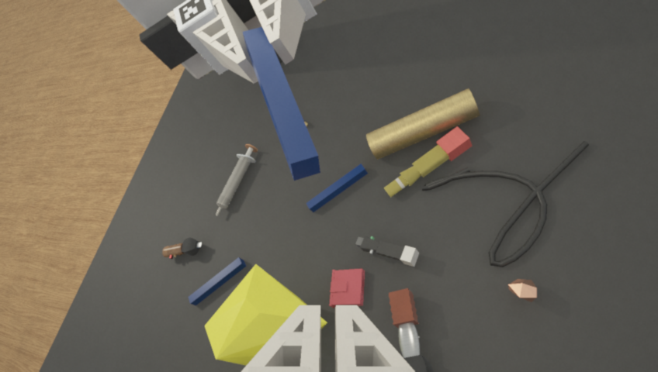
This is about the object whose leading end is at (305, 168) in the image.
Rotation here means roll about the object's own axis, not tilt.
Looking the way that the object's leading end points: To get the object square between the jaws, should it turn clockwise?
yes
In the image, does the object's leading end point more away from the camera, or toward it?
toward
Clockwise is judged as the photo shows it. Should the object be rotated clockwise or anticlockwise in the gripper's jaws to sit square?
anticlockwise
